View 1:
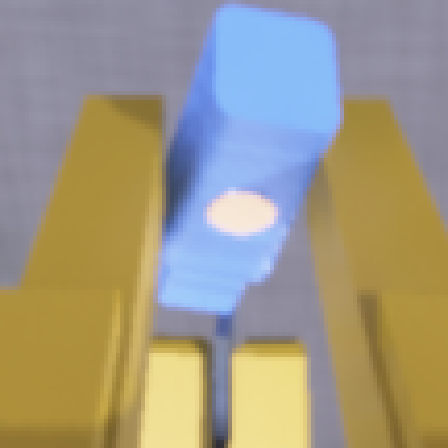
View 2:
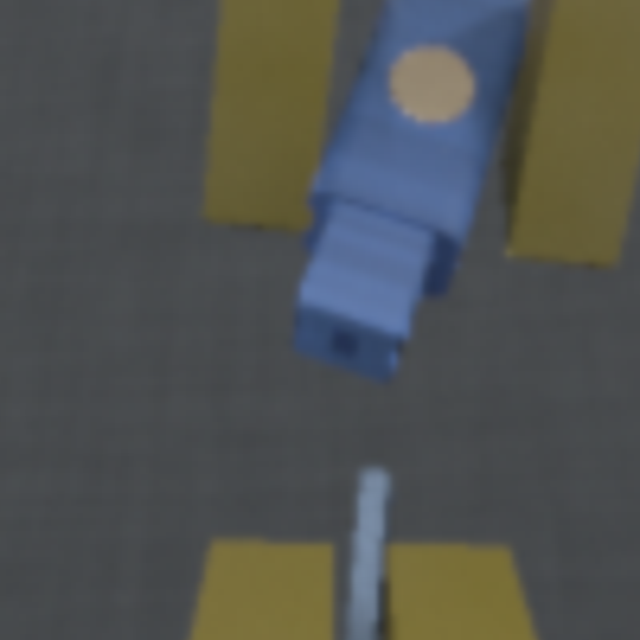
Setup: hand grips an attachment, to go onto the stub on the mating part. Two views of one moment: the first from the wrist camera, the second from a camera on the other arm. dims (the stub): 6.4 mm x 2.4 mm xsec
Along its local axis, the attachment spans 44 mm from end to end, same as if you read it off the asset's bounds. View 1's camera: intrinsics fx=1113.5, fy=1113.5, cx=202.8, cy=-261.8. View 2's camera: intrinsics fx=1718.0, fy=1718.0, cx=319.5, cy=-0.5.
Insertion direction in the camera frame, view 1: [0.00, 0.86, 0.51]

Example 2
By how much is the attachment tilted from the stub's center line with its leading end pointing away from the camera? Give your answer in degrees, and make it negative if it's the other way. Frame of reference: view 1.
3

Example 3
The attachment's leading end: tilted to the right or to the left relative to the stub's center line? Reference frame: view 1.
Left

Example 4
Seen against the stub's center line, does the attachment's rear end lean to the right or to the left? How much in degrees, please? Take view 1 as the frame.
Right, 13 degrees
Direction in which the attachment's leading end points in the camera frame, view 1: [-0.23, 0.81, 0.53]
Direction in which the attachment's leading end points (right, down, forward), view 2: [-0.33, 0.80, -0.50]
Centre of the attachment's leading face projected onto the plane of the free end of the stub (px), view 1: [196, 316]

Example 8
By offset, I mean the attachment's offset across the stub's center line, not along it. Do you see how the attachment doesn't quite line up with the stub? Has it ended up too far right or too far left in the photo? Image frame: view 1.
It's ended up too far left.

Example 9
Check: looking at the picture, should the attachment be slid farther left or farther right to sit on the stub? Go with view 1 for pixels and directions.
Farther right
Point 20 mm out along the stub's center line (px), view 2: [393, 291]
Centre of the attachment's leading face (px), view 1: [196, 261]
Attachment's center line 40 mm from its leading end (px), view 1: [266, 88]
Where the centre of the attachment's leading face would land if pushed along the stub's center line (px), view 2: [331, 477]
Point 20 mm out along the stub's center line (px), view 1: [226, 235]
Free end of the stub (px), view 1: [225, 317]
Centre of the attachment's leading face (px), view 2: [344, 344]
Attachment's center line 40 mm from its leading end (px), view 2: [459, 22]

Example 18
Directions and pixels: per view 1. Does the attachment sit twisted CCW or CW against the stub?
It sits twisted 10° CCW.

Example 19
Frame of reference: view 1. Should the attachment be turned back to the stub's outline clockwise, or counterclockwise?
clockwise
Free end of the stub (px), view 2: [377, 482]

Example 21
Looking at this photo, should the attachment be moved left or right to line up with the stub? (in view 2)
It should be moved right.

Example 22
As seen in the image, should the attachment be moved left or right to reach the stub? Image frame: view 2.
Right

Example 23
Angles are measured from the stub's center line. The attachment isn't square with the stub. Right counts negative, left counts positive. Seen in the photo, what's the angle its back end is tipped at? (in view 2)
-14°

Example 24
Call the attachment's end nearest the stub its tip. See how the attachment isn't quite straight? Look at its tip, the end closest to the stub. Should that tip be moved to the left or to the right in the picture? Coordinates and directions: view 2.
Right
